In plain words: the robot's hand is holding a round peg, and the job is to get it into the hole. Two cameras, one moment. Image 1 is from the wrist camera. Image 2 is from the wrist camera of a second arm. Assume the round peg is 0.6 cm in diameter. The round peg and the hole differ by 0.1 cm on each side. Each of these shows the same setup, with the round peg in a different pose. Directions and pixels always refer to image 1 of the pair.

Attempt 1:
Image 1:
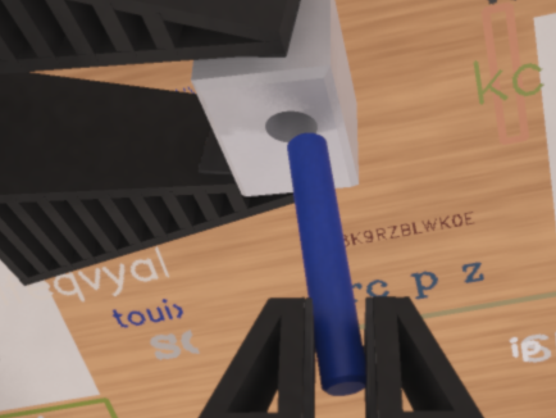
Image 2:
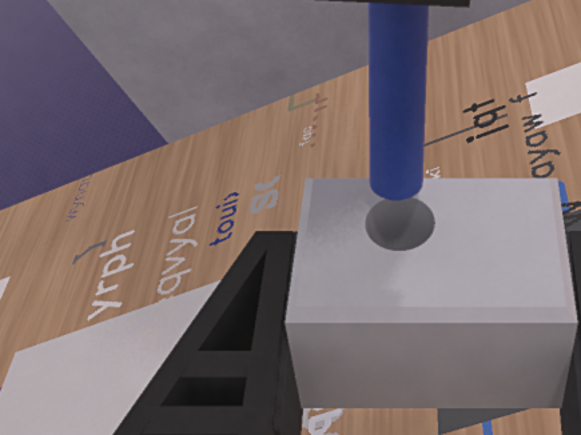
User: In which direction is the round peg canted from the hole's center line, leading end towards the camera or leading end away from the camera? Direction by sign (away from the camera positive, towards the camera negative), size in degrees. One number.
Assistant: 0
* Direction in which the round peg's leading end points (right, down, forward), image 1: [-0.14, -0.81, 0.56]

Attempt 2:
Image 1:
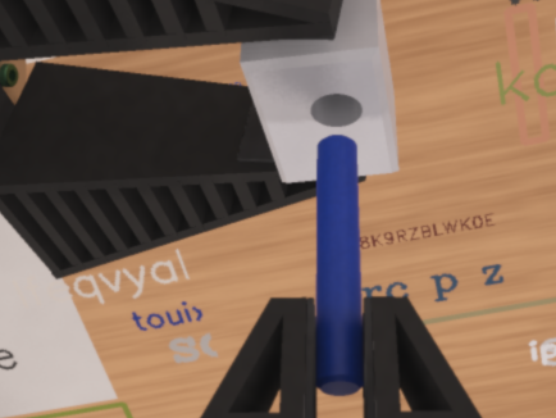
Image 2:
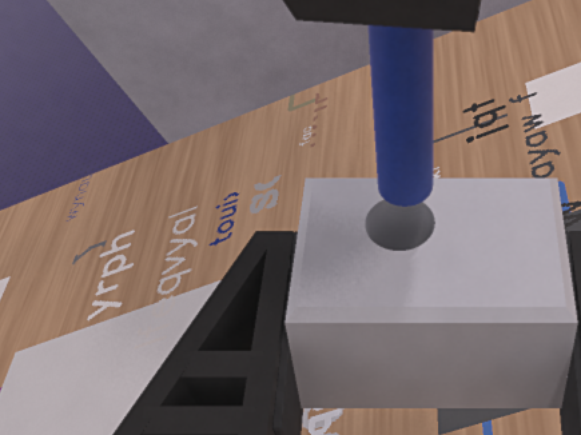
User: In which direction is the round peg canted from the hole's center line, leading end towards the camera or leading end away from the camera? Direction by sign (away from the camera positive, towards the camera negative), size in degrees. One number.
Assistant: 0
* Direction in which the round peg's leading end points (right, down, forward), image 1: [-0.01, -0.80, 0.60]

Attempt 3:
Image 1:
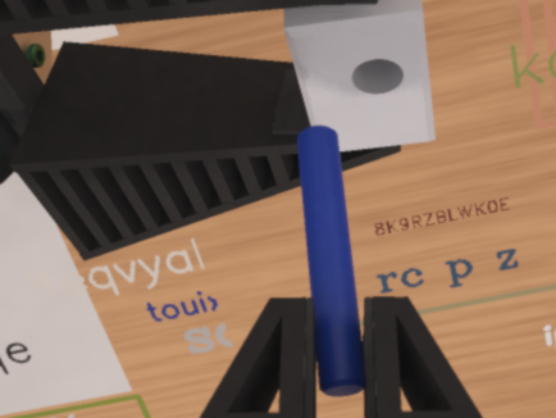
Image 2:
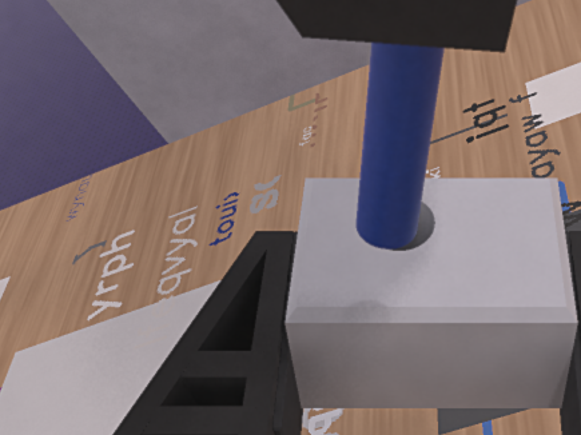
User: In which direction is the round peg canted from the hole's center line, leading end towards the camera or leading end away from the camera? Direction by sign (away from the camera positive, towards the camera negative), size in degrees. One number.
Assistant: -6
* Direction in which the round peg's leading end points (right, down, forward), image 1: [-0.10, -0.85, 0.51]
